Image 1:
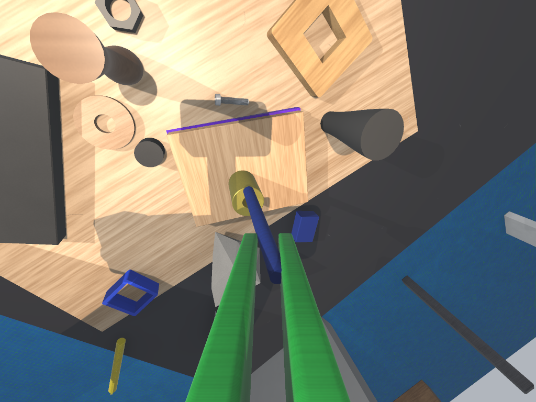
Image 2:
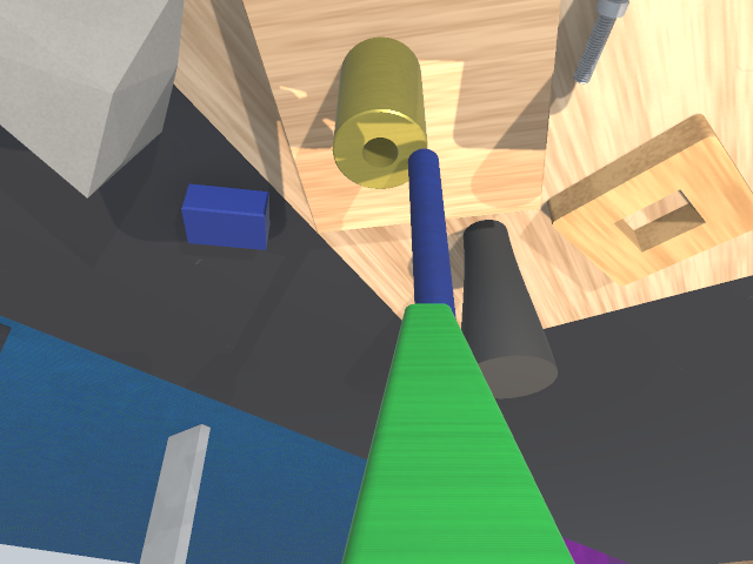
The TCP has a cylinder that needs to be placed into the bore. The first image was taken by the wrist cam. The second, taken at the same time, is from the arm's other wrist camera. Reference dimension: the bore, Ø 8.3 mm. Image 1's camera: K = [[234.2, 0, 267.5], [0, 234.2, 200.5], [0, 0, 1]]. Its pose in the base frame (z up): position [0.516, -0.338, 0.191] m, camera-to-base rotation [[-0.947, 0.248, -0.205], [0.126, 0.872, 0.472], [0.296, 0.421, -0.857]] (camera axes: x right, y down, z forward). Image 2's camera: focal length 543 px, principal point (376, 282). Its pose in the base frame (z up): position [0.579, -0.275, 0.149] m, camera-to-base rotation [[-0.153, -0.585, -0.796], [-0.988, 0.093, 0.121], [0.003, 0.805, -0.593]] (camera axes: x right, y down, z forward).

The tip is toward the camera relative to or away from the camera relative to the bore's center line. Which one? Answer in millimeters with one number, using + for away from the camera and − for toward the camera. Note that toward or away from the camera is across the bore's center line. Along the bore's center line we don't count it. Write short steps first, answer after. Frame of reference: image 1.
Image 1: tip at (248, 191), bore at (248, 202)
Image 2: tip at (423, 161), bore at (380, 152)
Let g be the gap along the axis, d the offset away from image 1's camera, and s the offset to the right in image 1
s ≈ 2.5 mm
In image 1 it looks -6.7 mm out along the axis: 0.47 g + 0.88 d - 0.01 s = -6.7
In image 2 it looks 9.8 mm across the axis (right is positive): -0.96 d + 0.28 s = 9.8
Solving: g = 3.5 mm, d = -9.5 mm
Final answer: -9.5
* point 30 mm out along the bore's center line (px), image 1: (256, 225)
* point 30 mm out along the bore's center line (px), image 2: (379, 244)
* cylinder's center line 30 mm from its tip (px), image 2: (430, 257)
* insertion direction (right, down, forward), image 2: [0.01, -0.75, 0.66]
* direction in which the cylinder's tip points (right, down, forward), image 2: [0.01, -0.75, 0.66]
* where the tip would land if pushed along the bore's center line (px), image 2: (422, 152)
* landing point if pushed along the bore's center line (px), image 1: (247, 189)
